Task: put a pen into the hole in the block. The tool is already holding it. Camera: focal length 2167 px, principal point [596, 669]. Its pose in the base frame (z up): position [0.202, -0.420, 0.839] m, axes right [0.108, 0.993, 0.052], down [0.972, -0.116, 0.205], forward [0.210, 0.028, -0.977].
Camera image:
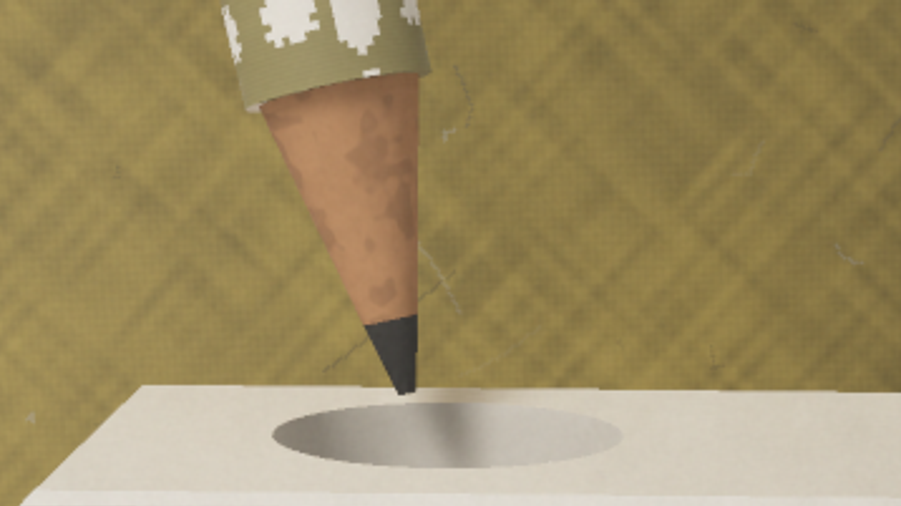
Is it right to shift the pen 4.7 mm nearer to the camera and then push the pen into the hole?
No. Tilt the pen's tail end 12° to the right and 7° nearer to the camera, pivoting on its leading end. Then make that move, and slide it straight in.
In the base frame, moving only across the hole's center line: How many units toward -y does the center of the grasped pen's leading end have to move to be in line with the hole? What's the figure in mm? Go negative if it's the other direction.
-2.1
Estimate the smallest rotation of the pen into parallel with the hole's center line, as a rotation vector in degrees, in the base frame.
[0, 6, -12]
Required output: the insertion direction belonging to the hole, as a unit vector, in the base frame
[0.99, -0.12, -0.09]
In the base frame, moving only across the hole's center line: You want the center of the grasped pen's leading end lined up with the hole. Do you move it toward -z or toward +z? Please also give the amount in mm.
+z, 4.7 mm
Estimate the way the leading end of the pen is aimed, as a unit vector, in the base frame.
[0.99, 0.10, 0.02]
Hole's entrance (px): [449, 433]
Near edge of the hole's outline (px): [451, 468]
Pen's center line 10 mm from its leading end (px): [361, 191]
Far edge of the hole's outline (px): [447, 402]
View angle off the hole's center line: 79°
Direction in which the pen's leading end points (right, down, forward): [0.21, 0.96, 0.19]
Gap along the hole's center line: 1.1 mm
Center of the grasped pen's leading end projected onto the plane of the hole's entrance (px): [407, 415]
